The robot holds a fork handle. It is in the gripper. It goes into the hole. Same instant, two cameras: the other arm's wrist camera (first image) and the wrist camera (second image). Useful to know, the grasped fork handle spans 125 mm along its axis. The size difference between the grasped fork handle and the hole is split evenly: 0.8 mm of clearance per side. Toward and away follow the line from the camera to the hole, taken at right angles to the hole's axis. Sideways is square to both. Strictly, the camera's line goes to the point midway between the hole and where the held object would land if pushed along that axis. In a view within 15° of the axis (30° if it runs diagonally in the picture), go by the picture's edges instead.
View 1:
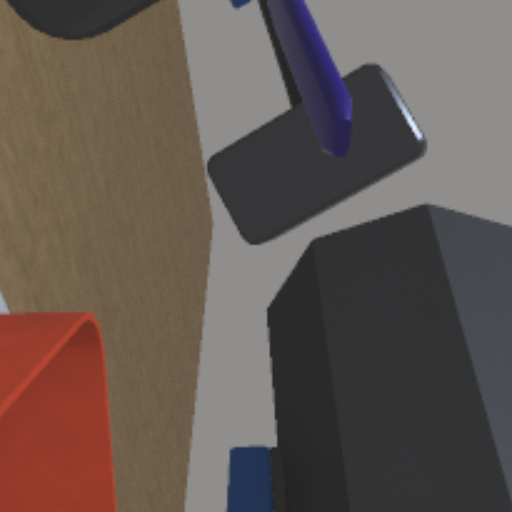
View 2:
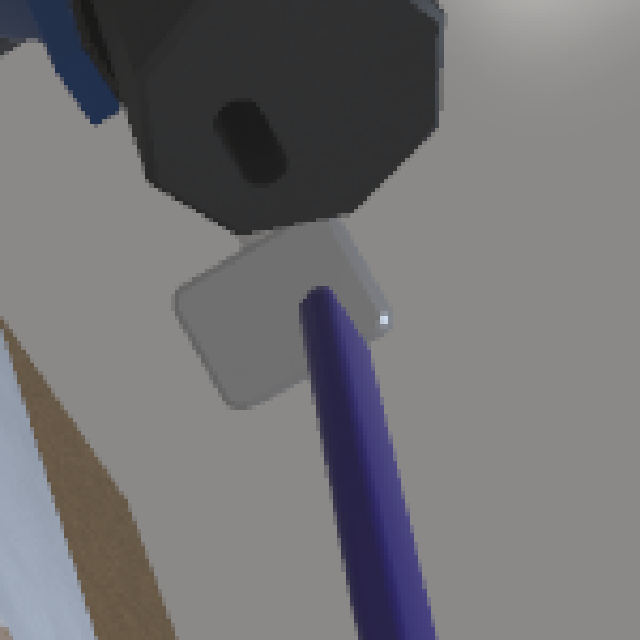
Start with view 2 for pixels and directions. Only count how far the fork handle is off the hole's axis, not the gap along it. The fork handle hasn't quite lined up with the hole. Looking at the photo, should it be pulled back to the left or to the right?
It should be pulled back to the left.
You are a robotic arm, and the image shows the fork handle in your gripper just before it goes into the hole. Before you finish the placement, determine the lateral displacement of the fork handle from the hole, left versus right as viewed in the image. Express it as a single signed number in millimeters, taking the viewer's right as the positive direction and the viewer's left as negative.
+1.0 mm
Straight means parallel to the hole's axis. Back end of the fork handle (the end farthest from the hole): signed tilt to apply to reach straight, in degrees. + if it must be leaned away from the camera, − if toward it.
5°
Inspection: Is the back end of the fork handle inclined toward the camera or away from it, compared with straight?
The back end is inclined 5° toward the camera.
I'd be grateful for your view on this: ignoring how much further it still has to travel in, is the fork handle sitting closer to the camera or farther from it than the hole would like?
farther
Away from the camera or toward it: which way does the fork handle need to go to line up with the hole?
toward
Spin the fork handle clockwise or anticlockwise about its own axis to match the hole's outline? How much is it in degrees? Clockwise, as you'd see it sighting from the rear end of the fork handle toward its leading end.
clockwise, 3°
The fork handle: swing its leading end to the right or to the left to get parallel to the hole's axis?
left
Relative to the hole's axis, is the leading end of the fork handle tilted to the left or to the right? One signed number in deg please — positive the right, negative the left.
+7
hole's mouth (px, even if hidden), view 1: (360, 291)
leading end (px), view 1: (342, 138)
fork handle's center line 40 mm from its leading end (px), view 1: (291, 19)
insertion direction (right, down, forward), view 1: [0.02, 0.70, -0.71]
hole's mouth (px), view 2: (251, 144)
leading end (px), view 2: (329, 309)
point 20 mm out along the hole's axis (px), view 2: (294, 248)
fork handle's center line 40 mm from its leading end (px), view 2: (388, 594)
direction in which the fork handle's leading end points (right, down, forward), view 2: [0.02, -0.67, 0.74]
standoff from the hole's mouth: 25.4 mm
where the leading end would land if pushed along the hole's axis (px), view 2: (272, 172)
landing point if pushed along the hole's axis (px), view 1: (367, 266)
